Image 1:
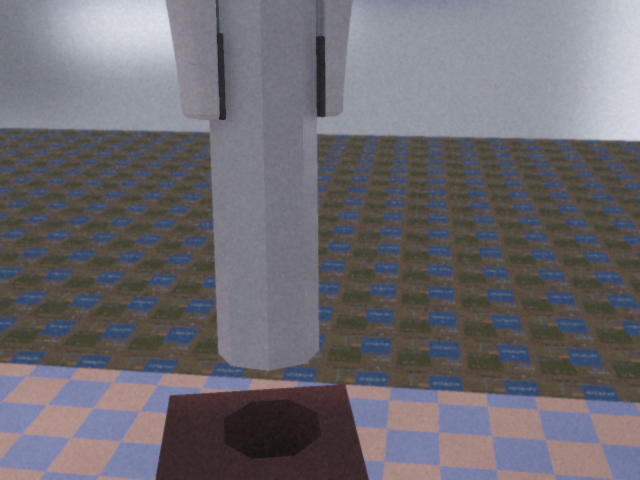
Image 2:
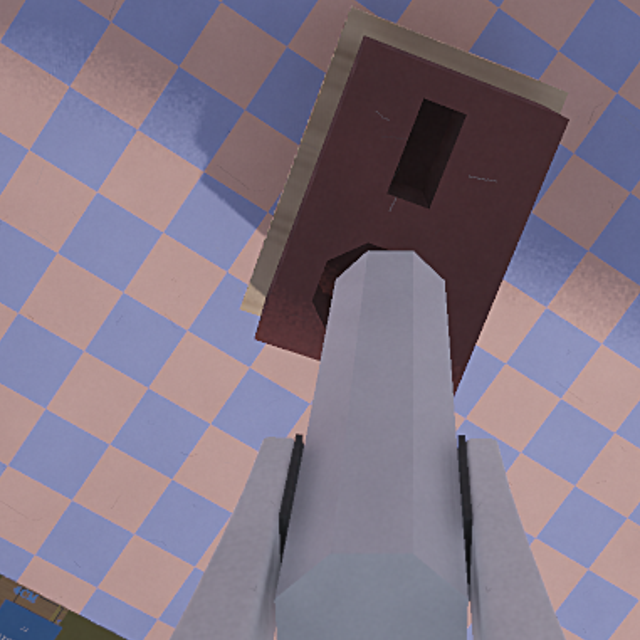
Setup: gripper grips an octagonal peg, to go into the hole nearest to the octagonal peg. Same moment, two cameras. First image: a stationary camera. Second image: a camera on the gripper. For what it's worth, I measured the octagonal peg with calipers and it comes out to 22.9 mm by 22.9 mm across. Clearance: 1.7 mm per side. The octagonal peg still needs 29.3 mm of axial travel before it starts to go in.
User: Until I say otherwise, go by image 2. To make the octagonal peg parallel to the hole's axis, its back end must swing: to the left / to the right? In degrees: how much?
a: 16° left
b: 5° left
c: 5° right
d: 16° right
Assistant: c
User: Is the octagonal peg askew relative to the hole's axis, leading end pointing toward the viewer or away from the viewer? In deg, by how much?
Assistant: Toward, 7°
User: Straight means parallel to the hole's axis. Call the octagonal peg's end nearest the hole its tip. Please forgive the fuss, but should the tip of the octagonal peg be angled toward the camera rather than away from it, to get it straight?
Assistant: No
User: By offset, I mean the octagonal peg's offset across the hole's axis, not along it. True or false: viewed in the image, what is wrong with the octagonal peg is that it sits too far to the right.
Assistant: True
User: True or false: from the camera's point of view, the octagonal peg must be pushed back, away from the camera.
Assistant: True
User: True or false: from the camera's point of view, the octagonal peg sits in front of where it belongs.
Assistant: True
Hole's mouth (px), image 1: [271, 427]
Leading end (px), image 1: [268, 351]
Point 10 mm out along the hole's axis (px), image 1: [270, 395]
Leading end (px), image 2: [390, 300]
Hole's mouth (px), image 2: [369, 298]
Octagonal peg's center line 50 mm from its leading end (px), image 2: [382, 444]
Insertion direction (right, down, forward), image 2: [-0.09, -0.19, 0.98]
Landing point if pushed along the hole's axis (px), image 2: [384, 260]
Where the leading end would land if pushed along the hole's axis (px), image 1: [272, 450]
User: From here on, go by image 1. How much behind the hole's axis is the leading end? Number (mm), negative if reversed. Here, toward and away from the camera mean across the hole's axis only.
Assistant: -10.2
